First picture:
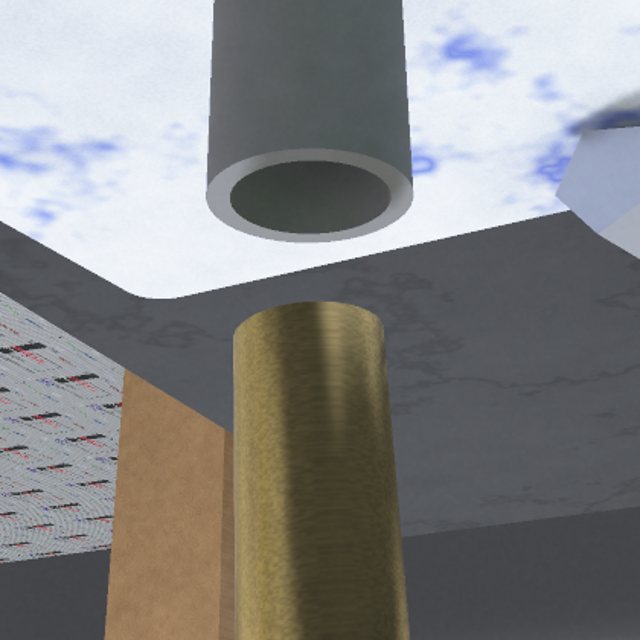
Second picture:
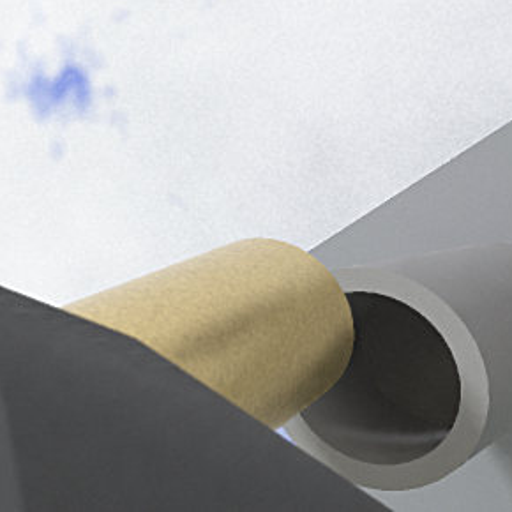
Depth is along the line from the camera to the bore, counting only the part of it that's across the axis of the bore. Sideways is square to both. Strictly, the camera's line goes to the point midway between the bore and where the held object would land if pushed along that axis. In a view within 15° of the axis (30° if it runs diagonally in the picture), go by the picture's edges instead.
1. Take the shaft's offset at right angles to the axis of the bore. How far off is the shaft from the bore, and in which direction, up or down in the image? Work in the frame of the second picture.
9.5 mm up
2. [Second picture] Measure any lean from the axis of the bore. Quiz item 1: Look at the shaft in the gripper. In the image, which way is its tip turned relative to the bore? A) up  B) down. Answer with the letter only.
A
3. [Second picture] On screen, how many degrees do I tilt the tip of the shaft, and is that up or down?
6°, down
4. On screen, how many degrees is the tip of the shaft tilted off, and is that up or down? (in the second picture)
6°, up
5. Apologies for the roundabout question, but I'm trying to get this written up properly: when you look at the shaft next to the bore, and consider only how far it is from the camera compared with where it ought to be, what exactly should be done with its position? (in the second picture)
Move it closer to the camera
